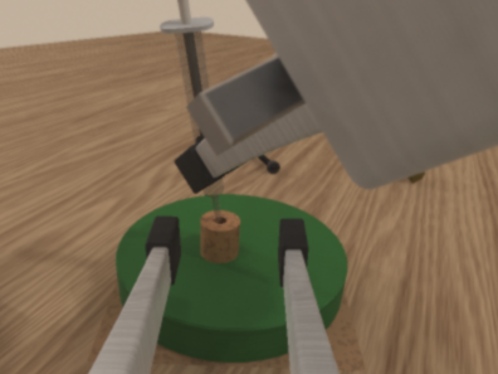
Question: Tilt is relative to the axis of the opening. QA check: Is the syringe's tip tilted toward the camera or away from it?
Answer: The tip is tilted 8.4° away from the camera.
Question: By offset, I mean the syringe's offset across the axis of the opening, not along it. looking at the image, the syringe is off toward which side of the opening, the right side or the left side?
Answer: the left side
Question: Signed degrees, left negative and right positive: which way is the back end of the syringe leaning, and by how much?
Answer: -8.1°
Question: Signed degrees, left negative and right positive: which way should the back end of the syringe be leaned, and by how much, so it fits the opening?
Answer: +8.1°
